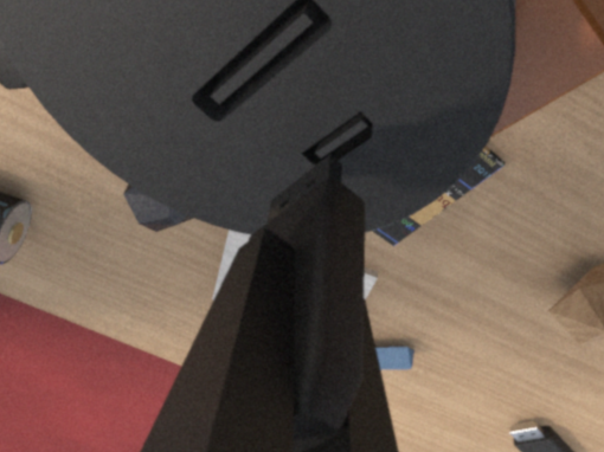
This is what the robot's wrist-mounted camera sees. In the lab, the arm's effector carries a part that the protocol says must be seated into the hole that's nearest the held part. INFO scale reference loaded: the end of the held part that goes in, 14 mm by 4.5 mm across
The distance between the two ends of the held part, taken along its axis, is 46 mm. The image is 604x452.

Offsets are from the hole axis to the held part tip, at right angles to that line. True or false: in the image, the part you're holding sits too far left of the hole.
True
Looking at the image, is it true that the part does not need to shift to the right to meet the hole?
No
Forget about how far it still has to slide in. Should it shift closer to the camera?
Yes
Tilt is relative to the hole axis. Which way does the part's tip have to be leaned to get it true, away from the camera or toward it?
Toward
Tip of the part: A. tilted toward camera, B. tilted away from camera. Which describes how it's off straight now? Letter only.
B
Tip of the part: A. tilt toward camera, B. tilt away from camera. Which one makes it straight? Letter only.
A
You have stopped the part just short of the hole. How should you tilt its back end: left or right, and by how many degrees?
Left, 8.2°
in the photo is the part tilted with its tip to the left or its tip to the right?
left
